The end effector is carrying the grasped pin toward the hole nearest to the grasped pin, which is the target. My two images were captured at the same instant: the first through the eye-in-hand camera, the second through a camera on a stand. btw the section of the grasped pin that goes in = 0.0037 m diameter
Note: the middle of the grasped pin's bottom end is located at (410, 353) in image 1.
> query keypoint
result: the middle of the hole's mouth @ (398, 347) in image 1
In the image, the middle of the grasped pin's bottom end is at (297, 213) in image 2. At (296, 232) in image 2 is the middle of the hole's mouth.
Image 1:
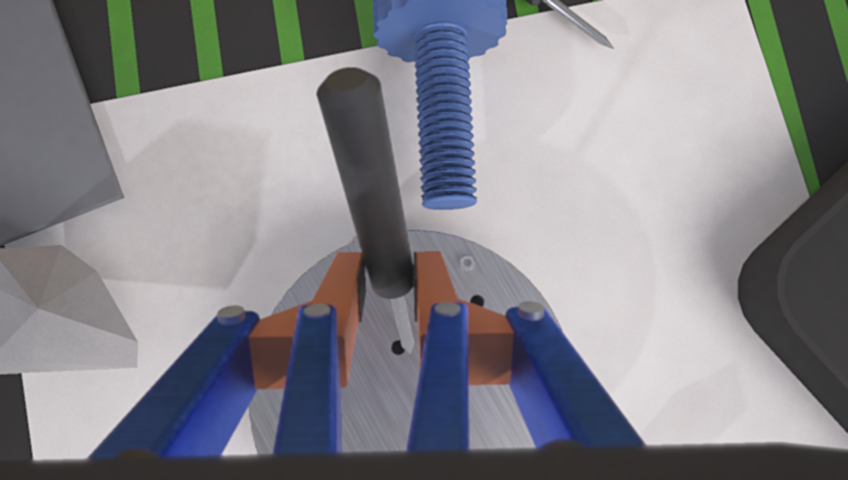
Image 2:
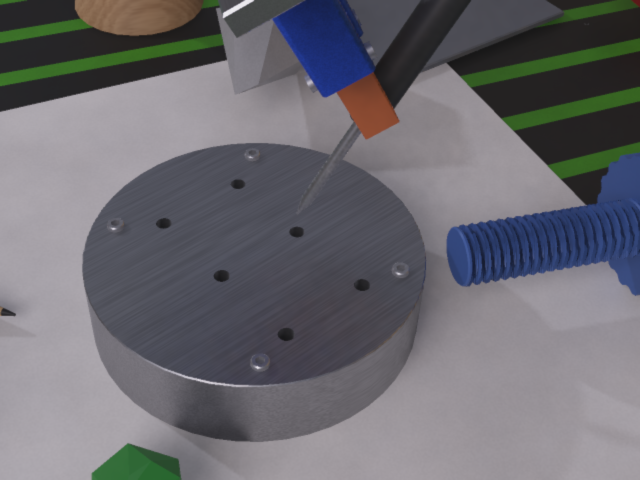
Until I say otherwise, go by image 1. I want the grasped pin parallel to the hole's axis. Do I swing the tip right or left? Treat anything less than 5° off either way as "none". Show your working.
Tip at (410, 353)
50 mm back along its center line: (385, 248)
If it were straight, that would be at (410, 369)
The difference has a component of 26.7 px left
At about 4.45 px/mm, that's 26.7 / 4.45 = 6.0 mm
Its tail end leans asin(6.0 / 50) = 7° that way, so its tip points right
Answer: Left
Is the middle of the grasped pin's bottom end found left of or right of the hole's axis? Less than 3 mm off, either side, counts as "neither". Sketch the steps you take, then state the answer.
Tip at (410, 353), hole at (398, 347)
Gap along the axis ≈ 11.5 mm
Pushed straight in, it lands at (410, 350)
Its miss has a component of 11.7 px right
Scale that way ≈ 3.06 px/mm
Offset = 11.7 / 3.06 = 3.8 mm
Answer: Right
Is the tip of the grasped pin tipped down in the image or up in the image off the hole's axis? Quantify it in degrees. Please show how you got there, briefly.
Tip at (410, 353)
50 mm back along its center line: (385, 248)
If it were straight, that would be at (410, 369)
The difference has a component of 121.7 px up in the image
At about 4.48 px/mm, that's 121.7 / 4.48 = 27.2 mm
Its tail end leans asin(27.2 / 50) = 33° that way, so its tip points down in the image
Answer: Down, 33°
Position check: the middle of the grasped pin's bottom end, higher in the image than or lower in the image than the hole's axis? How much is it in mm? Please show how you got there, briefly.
Tip at (410, 353), hole at (398, 347)
Gap along the axis ≈ 11.5 mm
Pushed straight in, it lands at (410, 350)
Its miss has a component of 2.9 px down in the image
Scale that way ≈ 3.11 px/mm
Offset = 2.9 / 3.11 = 0.9 mm
Answer: Lower, 0.9 mm
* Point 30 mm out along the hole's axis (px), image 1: (396, 354)
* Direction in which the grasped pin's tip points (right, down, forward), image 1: [0.09, 0.65, 0.75]
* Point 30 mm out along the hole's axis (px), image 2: (298, 158)
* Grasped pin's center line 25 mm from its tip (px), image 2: (341, 150)
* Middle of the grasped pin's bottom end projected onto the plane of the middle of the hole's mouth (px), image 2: (296, 240)
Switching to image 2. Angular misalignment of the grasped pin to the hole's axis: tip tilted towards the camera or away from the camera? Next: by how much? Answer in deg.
Towards, 16°
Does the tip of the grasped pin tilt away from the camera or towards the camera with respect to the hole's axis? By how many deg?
Towards, 16°
